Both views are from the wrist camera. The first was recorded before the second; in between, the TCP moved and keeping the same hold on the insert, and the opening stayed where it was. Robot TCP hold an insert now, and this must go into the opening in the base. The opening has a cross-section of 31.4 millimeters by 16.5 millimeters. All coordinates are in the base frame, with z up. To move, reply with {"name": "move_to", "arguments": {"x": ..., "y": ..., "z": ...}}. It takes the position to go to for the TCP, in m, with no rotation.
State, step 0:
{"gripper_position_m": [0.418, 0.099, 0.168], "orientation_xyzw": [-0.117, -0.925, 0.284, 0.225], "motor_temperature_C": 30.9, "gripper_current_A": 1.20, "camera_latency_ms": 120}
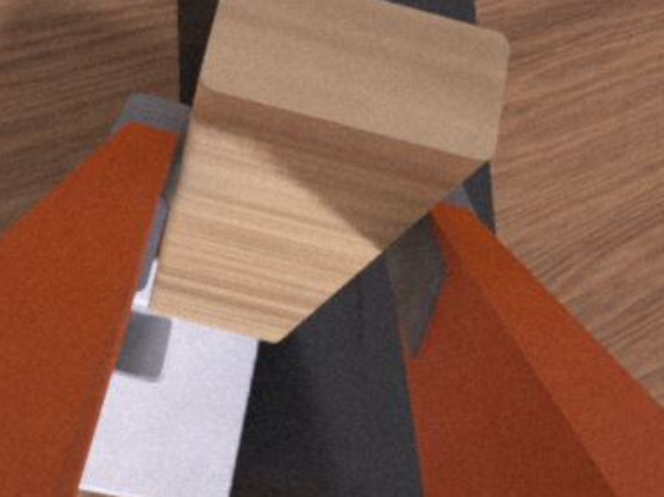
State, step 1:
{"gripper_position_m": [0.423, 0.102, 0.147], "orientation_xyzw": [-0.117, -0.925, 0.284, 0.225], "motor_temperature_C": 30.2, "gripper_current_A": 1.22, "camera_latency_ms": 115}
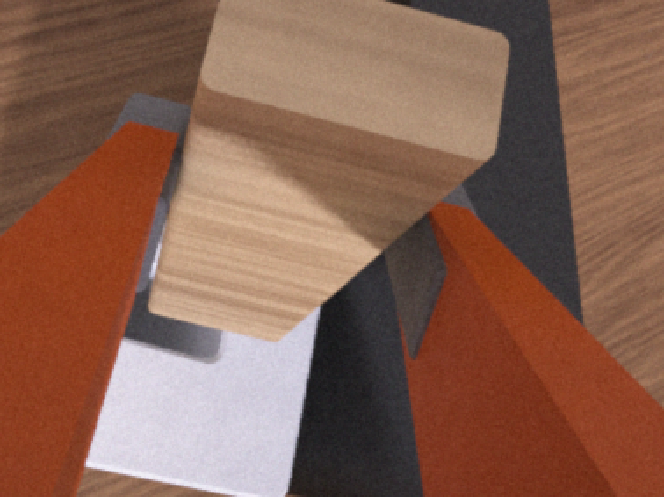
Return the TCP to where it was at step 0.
{"name": "move_to", "arguments": {"x": 0.418, "y": 0.099, "z": 0.168}}
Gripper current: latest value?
1.22 A
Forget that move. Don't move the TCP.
{"name": "move_to", "arguments": {"x": 0.423, "y": 0.102, "z": 0.147}}
